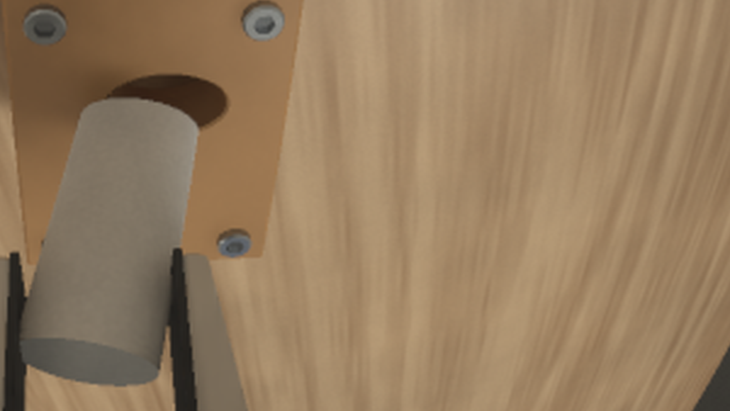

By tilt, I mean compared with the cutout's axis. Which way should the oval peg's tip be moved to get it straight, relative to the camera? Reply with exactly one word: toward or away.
away
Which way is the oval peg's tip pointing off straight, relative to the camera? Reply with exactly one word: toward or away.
toward
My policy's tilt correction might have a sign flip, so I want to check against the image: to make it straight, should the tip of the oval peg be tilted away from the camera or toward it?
The tip should be tilted away from the camera.
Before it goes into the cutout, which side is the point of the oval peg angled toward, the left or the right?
It's angled toward the right.
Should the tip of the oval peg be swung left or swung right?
It should be swung left.
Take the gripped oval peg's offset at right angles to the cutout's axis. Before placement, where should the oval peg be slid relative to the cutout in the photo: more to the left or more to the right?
It should be slid more to the right.
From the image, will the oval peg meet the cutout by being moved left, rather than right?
No
